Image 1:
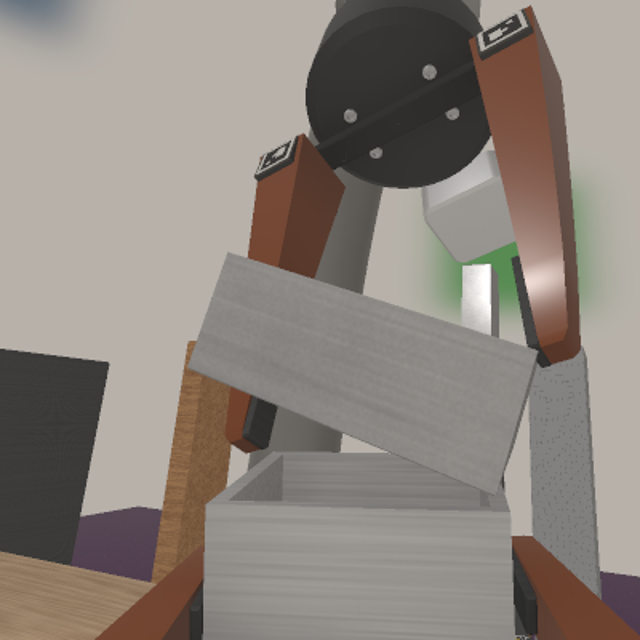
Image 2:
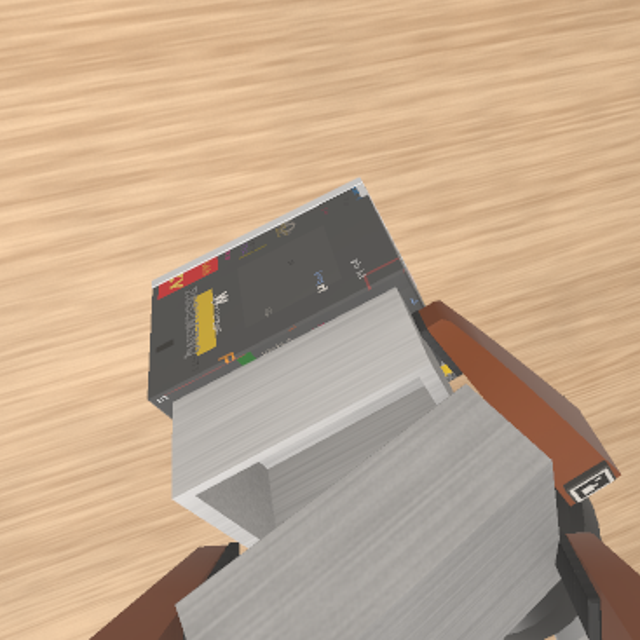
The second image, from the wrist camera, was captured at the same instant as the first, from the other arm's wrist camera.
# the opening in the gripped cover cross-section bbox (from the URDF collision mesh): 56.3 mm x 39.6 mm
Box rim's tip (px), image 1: x=369, y=476
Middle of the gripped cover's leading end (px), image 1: x=365, y=413
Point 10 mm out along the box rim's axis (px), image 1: x=368, y=428
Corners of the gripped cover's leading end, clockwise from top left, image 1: x=186, y=368, x=291, y=365, x=512, y=450, x=495, y=497
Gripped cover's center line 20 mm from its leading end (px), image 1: x=394, y=322
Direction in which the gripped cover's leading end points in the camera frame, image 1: [-0.30, 0.95, -0.09]
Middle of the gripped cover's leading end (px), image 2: x=366, y=539
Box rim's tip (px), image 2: x=343, y=471
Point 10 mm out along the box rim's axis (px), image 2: x=354, y=515
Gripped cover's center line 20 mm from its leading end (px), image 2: x=424, y=626
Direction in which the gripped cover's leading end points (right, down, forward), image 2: [-0.60, -0.37, 0.71]
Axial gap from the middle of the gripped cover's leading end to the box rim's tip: 13.8 mm
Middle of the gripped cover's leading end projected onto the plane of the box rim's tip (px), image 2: x=350, y=478
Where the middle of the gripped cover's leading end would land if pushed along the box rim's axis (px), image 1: x=366, y=481

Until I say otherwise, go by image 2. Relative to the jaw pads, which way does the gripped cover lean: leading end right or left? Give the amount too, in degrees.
Left, 35°

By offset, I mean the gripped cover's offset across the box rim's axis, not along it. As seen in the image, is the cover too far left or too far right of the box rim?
Too far right

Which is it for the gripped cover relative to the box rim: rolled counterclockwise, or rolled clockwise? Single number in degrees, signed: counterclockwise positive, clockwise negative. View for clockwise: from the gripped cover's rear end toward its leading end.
-11

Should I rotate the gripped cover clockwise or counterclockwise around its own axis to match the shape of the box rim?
Counterclockwise

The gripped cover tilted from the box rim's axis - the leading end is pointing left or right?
Left

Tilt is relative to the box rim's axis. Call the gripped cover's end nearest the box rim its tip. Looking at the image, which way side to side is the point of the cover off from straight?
Left

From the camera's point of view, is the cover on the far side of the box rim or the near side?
The far side

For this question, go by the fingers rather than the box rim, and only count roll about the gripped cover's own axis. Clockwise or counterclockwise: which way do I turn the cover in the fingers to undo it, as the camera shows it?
clockwise

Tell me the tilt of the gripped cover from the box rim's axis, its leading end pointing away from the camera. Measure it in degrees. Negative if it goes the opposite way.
+6

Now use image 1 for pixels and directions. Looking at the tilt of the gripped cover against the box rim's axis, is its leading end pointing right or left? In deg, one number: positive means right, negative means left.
-18

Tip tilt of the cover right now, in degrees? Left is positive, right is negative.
+18°
